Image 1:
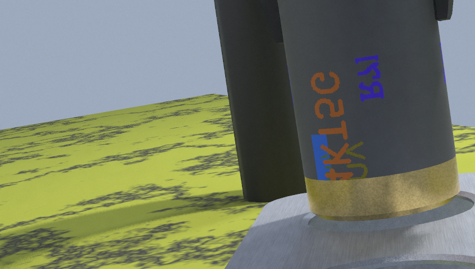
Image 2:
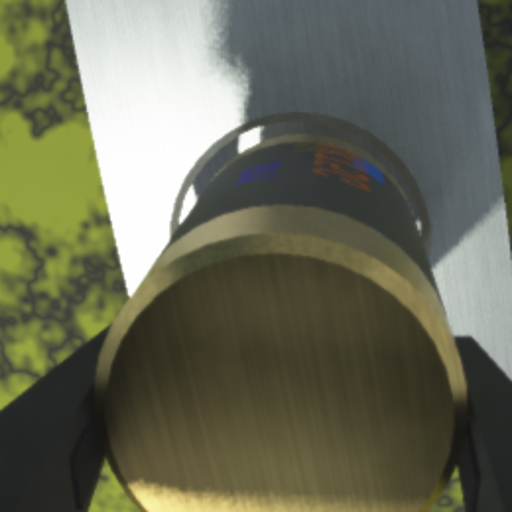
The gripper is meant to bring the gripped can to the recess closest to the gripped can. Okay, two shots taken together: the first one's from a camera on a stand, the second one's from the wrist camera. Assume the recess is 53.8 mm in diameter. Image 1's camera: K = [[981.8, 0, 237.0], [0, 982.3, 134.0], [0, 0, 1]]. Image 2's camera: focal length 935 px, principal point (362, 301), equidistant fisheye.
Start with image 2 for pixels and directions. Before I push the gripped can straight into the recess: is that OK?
Yes. It's lined up and straight, so guide it straight in.

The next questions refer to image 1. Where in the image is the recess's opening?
(389, 209)

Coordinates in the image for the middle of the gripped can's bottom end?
(384, 204)

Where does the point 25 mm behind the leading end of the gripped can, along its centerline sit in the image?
(373, 128)

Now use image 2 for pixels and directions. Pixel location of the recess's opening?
(298, 243)

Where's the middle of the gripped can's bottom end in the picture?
(304, 244)

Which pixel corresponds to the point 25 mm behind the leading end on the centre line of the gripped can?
(299, 278)

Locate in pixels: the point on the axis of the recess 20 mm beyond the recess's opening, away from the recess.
(294, 269)

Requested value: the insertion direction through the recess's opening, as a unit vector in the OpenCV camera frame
[-0.02, -0.31, 0.95]

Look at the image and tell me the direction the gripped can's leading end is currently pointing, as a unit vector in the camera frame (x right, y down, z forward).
[-0.02, -0.31, 0.95]

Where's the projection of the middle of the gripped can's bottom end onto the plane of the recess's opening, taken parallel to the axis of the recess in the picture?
(304, 242)

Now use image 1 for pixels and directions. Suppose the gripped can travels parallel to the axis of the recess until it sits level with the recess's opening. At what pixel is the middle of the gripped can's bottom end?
(385, 209)
